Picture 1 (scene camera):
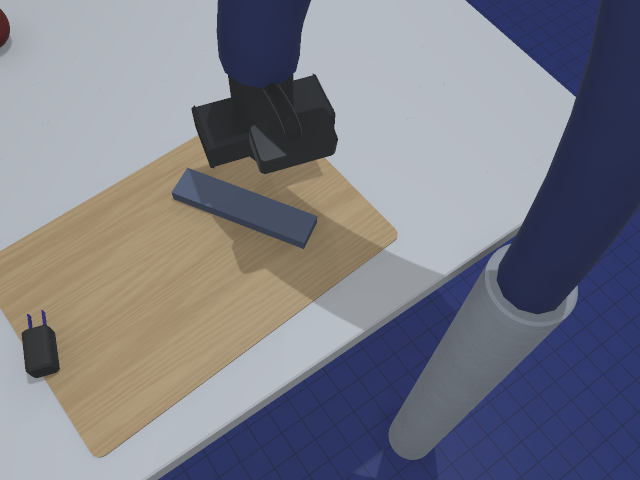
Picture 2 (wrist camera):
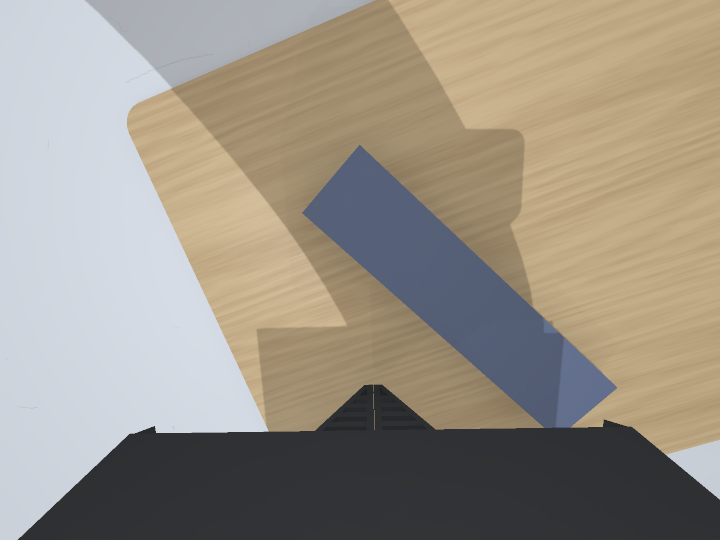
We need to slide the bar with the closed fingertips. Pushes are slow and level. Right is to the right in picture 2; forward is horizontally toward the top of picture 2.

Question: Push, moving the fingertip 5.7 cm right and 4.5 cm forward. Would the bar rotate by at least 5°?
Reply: Yes.
